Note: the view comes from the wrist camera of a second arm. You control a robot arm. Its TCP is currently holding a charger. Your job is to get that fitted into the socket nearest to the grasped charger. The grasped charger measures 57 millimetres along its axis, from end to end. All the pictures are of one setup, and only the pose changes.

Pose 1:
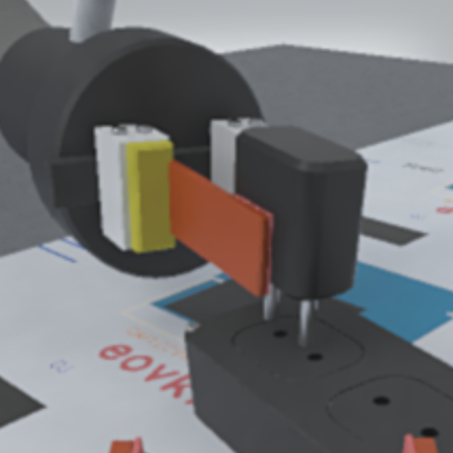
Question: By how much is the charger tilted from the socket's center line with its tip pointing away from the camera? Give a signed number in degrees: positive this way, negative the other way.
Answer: +1

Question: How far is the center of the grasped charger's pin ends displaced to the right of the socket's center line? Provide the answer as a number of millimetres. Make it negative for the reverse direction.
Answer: -2.8

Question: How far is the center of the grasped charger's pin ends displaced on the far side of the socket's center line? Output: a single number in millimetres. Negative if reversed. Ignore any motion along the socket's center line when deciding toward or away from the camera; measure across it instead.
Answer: +4.7

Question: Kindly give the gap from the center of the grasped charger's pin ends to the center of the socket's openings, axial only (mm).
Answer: 2.3

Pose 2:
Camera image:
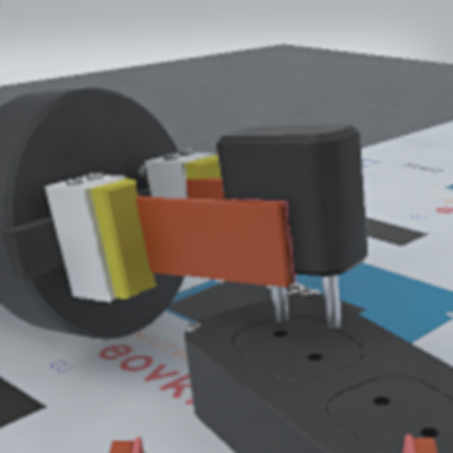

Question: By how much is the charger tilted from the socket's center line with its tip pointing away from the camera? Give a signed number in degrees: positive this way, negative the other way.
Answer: -6

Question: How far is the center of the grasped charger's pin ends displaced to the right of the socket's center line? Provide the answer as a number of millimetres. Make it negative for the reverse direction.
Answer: +3.5

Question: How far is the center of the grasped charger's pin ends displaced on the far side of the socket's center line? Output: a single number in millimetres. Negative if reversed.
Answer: +6.1

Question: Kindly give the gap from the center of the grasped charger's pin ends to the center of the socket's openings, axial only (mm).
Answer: 4.1

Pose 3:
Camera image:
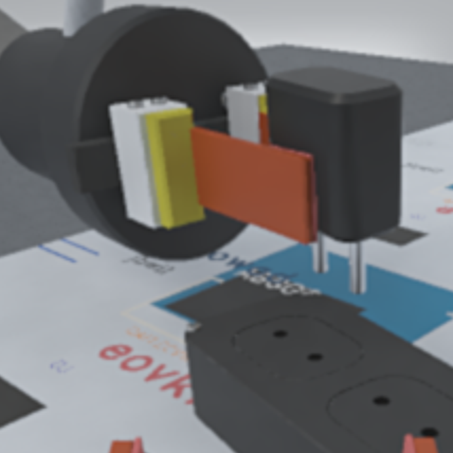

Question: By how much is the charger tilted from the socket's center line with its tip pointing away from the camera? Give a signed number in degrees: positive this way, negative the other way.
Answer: +1

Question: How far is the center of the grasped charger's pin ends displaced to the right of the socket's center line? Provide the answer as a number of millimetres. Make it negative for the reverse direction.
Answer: +13.1

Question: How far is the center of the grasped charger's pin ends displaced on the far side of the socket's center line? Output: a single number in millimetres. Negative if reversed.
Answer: +8.2

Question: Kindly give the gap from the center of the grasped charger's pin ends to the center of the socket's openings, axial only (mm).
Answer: 17.3

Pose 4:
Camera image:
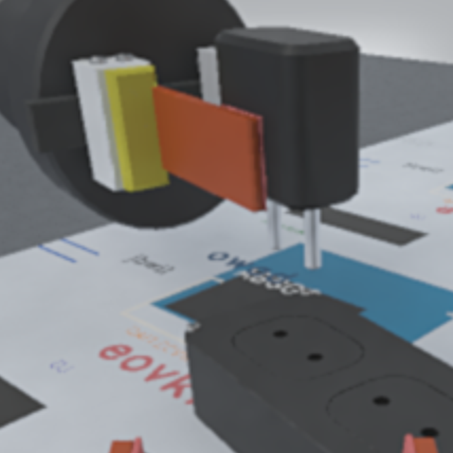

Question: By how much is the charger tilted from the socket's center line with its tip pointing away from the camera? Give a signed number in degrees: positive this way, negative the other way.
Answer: 0

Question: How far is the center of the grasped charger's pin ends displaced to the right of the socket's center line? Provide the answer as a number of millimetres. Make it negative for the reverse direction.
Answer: 0.0

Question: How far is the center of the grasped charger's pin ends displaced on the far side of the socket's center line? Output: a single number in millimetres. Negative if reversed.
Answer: 0.0

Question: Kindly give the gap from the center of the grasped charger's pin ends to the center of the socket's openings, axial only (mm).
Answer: 28.3

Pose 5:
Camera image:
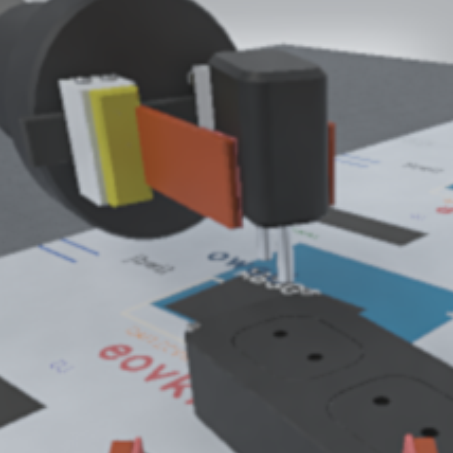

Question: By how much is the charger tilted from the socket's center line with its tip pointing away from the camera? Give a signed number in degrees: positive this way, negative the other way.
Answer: 0

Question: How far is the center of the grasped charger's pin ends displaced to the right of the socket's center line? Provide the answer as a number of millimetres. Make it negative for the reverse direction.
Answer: -5.5

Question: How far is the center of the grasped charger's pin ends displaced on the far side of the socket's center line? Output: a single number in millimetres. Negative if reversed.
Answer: +6.9

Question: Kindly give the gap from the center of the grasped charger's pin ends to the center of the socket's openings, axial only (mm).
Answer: 21.8

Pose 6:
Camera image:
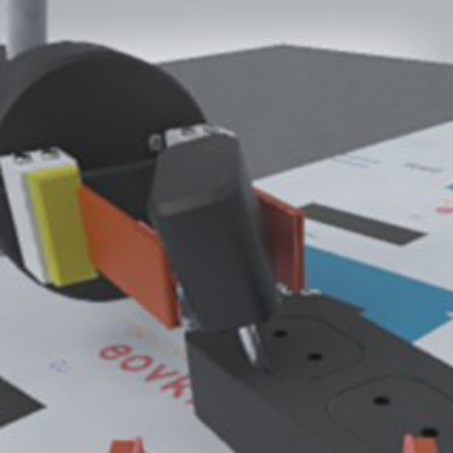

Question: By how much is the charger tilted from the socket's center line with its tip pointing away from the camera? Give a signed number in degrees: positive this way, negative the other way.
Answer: +8

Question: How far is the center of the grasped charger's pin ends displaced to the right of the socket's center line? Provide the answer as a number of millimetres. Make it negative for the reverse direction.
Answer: -11.4

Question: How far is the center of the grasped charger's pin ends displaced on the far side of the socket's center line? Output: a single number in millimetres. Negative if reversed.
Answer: -5.9

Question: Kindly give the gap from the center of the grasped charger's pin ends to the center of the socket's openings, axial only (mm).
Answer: 3.5

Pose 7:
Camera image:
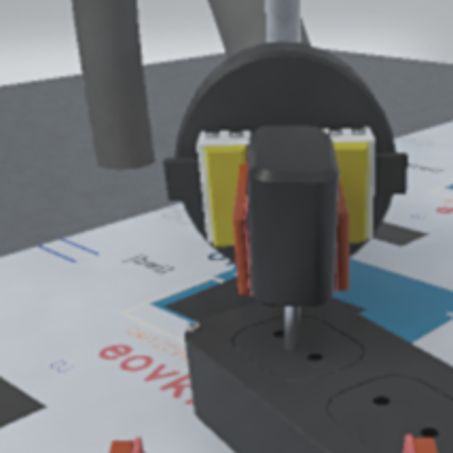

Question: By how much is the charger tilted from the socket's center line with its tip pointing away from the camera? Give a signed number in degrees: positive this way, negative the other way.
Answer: +5

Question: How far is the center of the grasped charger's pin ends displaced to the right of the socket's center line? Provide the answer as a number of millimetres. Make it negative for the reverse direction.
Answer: -1.6

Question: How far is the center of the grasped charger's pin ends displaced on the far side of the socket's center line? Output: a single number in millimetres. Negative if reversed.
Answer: +4.9

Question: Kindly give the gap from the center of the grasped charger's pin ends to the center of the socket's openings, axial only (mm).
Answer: 2.1

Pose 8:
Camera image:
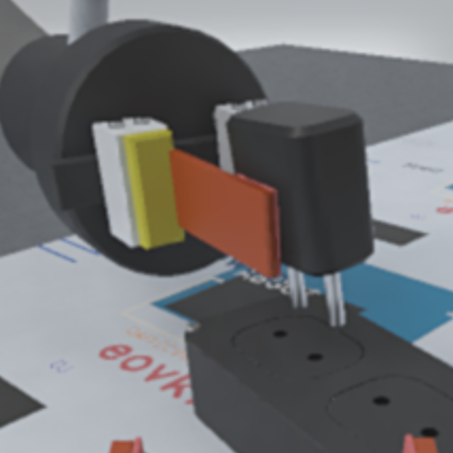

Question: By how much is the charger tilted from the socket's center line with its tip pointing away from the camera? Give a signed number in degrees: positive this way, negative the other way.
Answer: -1

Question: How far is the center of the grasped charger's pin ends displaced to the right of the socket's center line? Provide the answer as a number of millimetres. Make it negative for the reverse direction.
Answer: +6.5

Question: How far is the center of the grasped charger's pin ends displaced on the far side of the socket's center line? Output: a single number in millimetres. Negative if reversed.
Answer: -2.0

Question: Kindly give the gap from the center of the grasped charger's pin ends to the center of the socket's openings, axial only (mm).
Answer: 10.8
